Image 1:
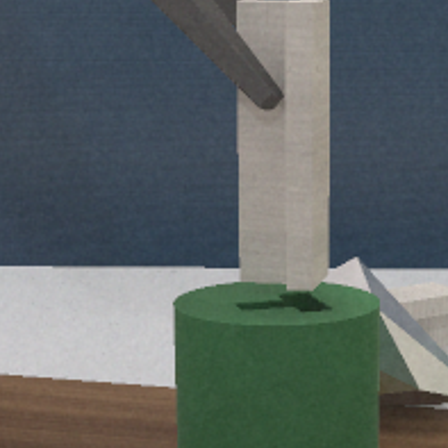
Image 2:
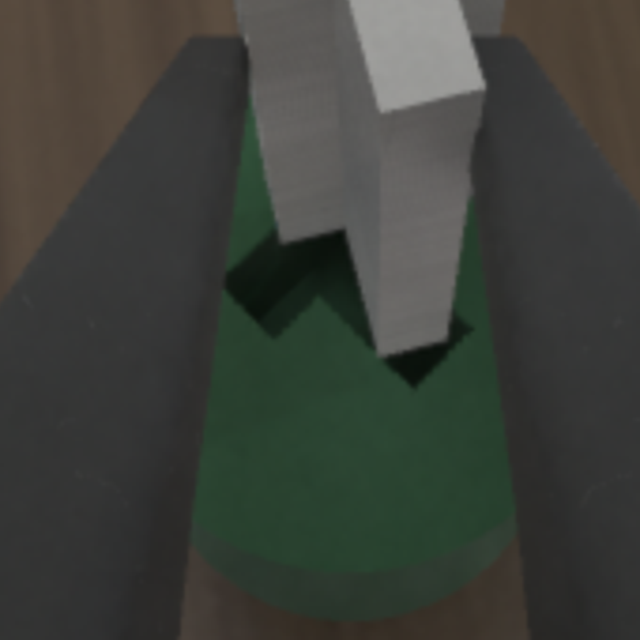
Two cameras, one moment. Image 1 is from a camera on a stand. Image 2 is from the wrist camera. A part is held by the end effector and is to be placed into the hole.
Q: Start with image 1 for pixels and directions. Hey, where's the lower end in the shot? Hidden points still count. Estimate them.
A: (281, 280)
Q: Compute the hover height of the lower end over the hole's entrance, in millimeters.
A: 7.0 mm
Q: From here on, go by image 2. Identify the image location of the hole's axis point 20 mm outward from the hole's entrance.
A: (368, 232)
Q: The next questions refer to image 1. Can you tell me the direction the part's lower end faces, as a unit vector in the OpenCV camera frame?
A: [0.00, 0.95, 0.32]
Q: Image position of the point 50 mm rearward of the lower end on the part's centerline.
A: (281, 94)
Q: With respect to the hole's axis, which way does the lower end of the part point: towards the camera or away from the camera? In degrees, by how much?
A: towards, 1°
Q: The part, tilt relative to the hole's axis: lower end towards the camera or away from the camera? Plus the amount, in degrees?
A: towards, 1°
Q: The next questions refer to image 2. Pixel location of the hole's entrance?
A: (366, 283)
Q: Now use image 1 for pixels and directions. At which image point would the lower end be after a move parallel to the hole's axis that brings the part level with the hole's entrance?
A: (281, 305)
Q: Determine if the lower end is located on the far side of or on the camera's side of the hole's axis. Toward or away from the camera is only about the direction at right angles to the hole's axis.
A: camera's side
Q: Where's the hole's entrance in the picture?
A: (279, 303)
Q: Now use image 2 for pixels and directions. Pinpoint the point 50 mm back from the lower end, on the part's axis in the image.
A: (389, 84)
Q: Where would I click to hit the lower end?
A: (386, 251)
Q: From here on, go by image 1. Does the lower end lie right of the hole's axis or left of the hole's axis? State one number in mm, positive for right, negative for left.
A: 0.6
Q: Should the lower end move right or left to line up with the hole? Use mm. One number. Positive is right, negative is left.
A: -0.6
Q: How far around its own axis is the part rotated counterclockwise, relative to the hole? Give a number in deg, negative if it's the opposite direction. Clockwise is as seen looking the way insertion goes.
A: -30
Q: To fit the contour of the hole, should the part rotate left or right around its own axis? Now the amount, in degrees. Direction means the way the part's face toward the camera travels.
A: right, 30°
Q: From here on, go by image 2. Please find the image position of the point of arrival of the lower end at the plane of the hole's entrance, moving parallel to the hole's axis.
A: (385, 268)
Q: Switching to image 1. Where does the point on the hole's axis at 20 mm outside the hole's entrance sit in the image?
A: (279, 231)
